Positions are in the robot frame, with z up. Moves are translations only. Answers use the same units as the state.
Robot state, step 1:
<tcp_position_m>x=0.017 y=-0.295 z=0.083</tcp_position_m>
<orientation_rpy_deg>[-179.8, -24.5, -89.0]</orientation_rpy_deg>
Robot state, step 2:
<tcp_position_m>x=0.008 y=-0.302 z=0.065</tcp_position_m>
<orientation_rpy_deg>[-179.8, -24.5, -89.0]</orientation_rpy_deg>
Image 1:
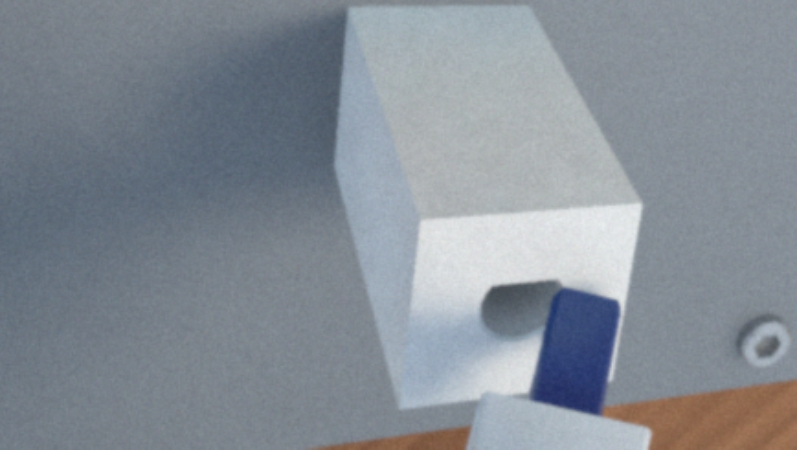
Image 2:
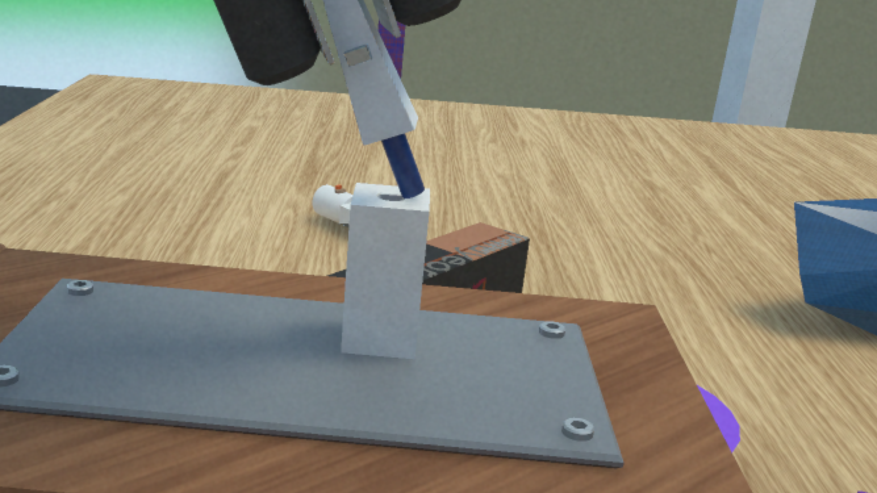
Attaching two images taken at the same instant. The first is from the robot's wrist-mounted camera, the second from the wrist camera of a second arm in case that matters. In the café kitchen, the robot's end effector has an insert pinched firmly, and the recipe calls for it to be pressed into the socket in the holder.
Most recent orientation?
[-179.8, -24.5, -89.0]
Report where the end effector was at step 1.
x=0.017 y=-0.295 z=0.083
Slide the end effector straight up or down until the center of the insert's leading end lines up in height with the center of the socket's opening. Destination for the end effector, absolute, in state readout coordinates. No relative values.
x=0.008 y=-0.302 z=0.064
